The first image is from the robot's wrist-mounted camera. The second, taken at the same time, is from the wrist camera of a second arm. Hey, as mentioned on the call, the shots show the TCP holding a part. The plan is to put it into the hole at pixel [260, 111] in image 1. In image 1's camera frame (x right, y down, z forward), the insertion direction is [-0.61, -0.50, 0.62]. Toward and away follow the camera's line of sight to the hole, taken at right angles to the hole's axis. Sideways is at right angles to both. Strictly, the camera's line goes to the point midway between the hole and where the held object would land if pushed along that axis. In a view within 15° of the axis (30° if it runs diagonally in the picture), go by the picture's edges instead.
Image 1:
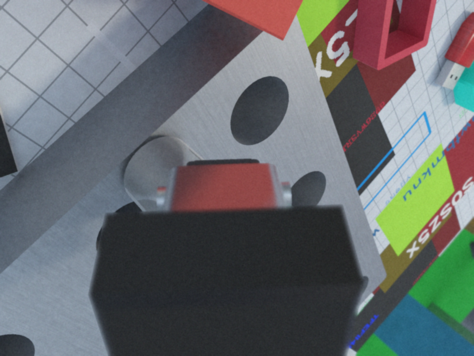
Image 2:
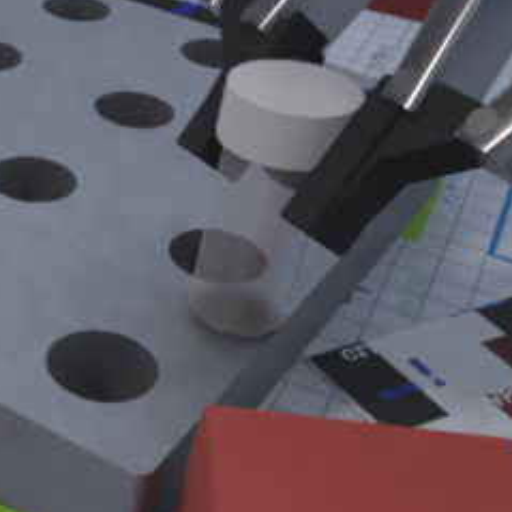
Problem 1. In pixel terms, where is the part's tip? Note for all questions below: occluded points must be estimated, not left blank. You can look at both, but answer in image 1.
(156, 168)
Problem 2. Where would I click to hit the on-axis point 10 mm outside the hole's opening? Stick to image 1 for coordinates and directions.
(284, 127)
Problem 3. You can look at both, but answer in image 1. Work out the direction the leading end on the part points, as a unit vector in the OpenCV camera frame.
[-0.61, -0.52, 0.60]
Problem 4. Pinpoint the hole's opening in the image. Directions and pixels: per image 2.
(102, 365)
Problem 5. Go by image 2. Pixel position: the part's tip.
(236, 310)
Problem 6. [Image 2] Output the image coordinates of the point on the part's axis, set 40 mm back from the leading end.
(286, 119)
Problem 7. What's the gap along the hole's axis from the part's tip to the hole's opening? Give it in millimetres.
0 mm
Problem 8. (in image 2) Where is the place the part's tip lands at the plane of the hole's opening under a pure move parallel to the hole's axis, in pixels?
(236, 311)
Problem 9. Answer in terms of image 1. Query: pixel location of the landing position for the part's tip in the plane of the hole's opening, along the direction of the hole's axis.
(155, 167)
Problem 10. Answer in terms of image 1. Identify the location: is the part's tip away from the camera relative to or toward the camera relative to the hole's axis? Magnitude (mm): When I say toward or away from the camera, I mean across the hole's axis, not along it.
Toward, 18 mm
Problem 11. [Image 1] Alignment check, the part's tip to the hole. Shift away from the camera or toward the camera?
Away
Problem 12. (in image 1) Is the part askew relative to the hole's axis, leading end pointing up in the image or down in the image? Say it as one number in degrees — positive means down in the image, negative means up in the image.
-1
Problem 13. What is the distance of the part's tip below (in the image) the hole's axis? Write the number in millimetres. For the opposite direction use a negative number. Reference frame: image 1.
+29
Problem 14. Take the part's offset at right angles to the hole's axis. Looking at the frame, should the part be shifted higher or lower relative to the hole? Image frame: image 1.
Higher
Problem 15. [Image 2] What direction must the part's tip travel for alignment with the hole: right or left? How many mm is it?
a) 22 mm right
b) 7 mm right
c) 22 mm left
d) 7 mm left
c
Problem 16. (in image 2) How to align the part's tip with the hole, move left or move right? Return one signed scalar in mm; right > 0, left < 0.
-22
